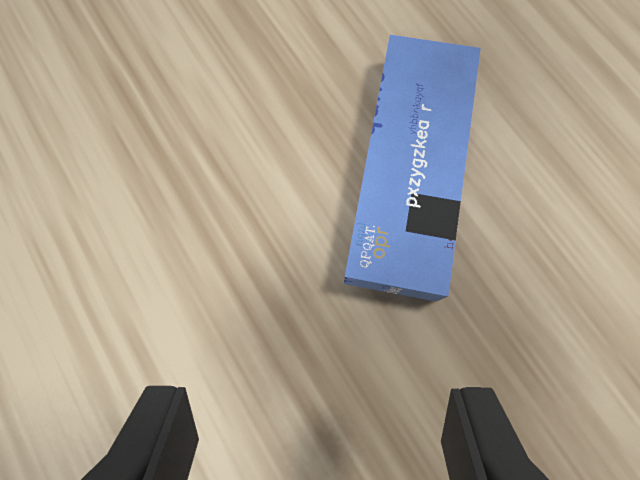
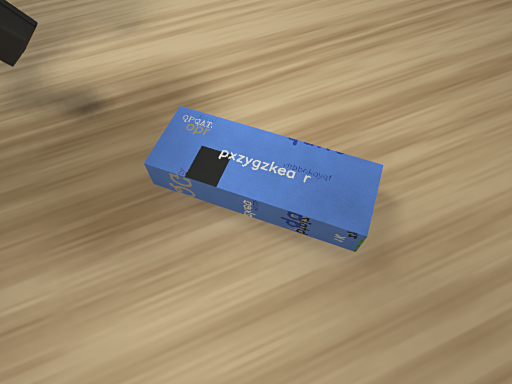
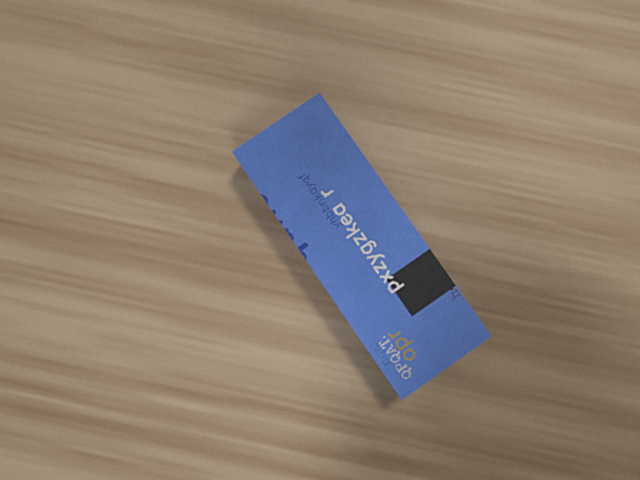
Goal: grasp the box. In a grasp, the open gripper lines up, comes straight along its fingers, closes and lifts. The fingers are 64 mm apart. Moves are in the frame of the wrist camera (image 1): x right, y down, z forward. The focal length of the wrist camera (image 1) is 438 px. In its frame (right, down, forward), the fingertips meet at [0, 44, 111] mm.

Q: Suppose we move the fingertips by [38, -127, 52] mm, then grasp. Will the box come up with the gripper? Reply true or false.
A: false
